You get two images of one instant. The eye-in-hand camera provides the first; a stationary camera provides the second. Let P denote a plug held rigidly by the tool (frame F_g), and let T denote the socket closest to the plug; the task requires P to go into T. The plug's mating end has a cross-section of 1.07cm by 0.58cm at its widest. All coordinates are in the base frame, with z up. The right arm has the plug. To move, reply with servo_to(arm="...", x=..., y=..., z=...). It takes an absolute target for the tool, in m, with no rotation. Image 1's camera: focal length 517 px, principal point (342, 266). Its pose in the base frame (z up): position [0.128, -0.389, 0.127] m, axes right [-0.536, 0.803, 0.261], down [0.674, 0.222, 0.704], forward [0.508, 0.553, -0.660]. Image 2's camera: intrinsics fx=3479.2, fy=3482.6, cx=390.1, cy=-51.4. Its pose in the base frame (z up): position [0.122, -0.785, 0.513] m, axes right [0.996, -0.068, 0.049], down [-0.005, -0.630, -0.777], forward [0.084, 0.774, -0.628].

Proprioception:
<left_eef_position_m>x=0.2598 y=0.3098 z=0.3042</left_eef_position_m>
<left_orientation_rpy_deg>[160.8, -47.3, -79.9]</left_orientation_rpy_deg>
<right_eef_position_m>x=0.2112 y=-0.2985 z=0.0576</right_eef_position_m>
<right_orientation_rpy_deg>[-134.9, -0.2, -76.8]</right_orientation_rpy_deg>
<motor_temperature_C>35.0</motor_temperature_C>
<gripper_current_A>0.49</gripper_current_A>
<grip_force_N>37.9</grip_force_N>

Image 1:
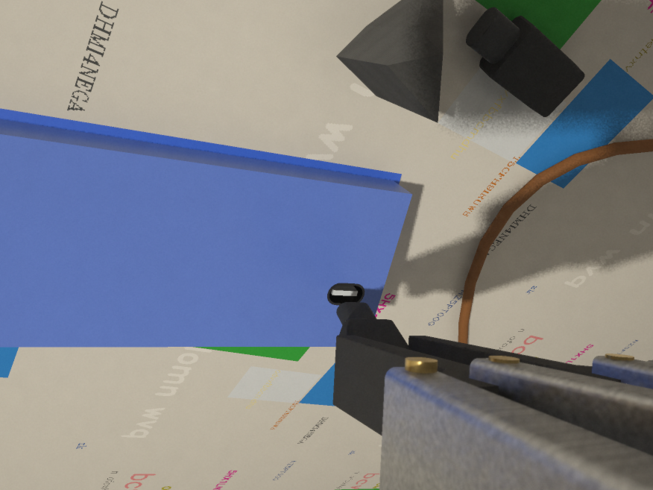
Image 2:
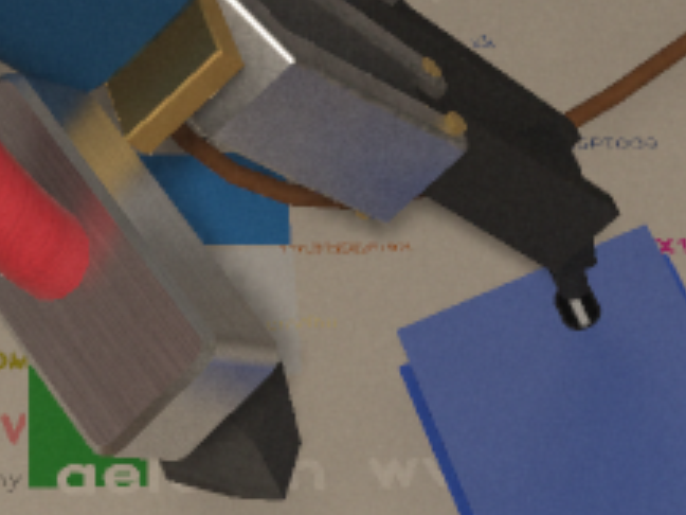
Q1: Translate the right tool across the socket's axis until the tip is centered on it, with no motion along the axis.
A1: servo_to(arm="right", x=0.2108, y=-0.2969, z=0.0576)
